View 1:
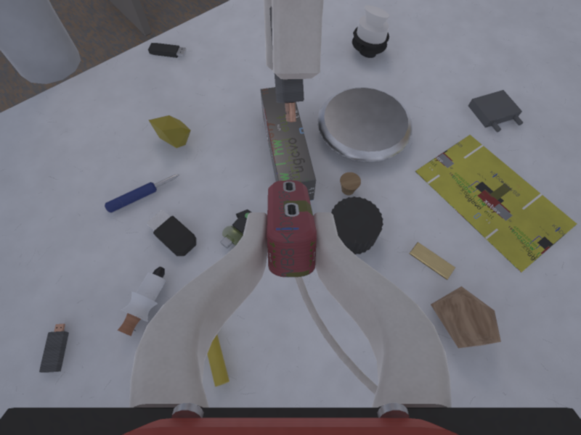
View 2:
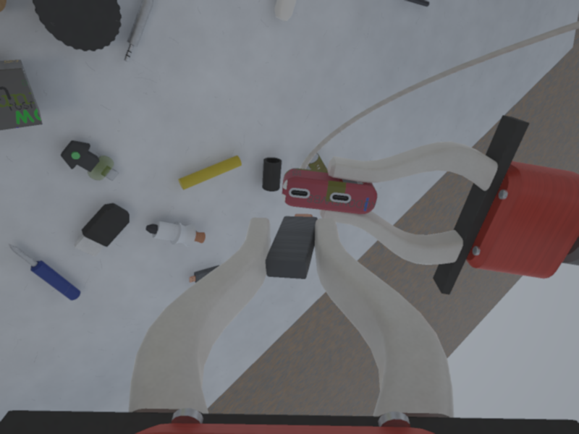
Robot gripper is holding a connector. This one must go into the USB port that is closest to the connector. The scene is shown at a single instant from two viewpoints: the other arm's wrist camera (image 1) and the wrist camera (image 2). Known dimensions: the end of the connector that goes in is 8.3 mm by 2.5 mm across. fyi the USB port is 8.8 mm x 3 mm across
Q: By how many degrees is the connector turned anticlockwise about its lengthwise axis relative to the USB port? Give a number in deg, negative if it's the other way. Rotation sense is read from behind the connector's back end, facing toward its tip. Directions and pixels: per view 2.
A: 11
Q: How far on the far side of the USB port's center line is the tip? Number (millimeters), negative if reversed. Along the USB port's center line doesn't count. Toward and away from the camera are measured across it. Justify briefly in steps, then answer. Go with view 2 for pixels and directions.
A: View 2: tip at (303, 216), USB port at (299, 193)
View 1: tip at (291, 121), USB port at (289, 186)
Let g be the gap along the axis, d the offset away from view 2's camera, and s the offset to the right in view 2
s ≈ 1.6 mm
In view 2 it looks 10.2 mm out along the axis: 0.39 g + 0.92 d - 0.01 s = 10.2
In view 1 it looks 24.7 mm out along the axis: 0.92 g - 0.08 d - 0.39 s = 24.7
Solving: g = 27.5 mm, d = -0.5 mm
Answer: -0.5
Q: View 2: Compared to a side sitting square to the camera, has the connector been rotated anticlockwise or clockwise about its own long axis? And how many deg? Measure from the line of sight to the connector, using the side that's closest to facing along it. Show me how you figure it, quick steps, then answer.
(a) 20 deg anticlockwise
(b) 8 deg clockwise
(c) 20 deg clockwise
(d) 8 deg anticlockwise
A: Across its tip, its midline runs from (294, 215) to (312, 216)
Square to the camera, that would run from (295, 213) to (312, 218)
So it's rolled about 20° anticlockwise
Answer: a
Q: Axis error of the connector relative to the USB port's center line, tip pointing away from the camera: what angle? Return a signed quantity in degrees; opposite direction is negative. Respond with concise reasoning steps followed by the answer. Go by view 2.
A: Tip at (303, 216)
30 mm back along its center line: (290, 253)
If it were straight, that would be at (305, 252)
The difference has a component of 2.0 px further from the camera
At about 2.29 px/mm, that's 2.0 / 2.29 = 0.9 mm
Its back end leans asin(0.9 / 30) = 2° that way, so its tip points nearer to the camera
Answer: -2
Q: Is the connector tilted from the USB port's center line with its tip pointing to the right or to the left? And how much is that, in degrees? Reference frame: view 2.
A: Right, 11 deg
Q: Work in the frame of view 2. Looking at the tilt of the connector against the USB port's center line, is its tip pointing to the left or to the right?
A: Right
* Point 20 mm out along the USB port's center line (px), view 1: (289, 139)
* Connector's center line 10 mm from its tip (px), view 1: (289, 93)
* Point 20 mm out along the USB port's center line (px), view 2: (299, 209)
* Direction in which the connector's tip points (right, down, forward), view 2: [0.19, -0.47, 0.86]
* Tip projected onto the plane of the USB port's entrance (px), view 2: (302, 192)
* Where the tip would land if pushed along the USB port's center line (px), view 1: (291, 187)
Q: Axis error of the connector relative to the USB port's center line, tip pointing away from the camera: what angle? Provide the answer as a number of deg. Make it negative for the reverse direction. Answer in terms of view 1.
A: -10
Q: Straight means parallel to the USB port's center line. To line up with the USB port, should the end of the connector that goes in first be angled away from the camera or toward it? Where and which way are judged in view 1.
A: away
